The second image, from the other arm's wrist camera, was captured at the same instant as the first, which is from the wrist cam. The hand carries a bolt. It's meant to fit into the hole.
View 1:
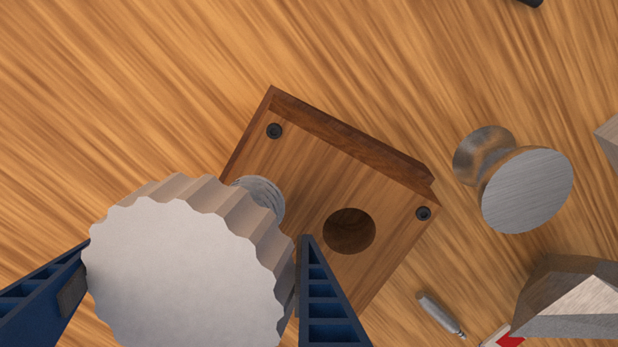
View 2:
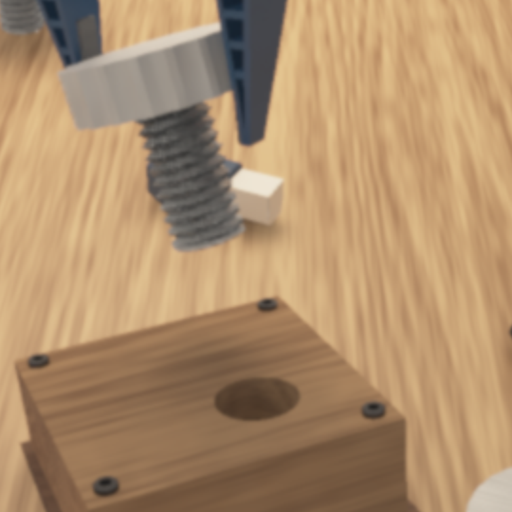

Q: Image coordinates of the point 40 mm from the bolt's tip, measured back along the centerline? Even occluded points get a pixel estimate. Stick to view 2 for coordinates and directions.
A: (164, 84)

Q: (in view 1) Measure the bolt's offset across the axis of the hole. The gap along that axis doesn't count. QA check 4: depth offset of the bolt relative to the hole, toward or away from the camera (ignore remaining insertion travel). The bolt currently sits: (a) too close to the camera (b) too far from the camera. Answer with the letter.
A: a

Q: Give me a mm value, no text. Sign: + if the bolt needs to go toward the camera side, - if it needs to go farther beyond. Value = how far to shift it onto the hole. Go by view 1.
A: -24.4

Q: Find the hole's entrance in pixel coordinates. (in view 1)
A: (349, 231)

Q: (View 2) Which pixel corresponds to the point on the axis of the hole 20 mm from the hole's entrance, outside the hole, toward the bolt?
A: (250, 323)

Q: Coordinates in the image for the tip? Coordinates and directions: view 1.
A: (256, 202)

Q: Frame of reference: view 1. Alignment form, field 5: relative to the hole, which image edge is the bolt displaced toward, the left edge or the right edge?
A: Left edge

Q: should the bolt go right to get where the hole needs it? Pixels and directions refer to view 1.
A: yes

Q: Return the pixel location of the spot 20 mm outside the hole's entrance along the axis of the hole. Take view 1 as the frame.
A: (353, 260)

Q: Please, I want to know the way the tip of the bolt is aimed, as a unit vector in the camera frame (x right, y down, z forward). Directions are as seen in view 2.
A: [0.26, 0.90, 0.36]

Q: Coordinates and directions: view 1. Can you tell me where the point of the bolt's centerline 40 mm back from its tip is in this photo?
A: (198, 272)

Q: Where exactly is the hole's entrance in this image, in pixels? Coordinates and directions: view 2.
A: (257, 398)

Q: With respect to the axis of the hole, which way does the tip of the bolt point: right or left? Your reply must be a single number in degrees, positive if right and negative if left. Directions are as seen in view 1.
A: 14

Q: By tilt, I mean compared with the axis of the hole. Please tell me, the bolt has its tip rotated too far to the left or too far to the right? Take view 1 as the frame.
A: Too far to the right.

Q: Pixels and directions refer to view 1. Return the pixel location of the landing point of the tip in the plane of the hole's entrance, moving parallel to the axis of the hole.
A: (264, 172)

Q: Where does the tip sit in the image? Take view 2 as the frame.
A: (209, 239)

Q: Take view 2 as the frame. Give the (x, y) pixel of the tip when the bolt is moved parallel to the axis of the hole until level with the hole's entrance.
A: (218, 327)

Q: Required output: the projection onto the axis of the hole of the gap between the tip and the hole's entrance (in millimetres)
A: 25.2 mm
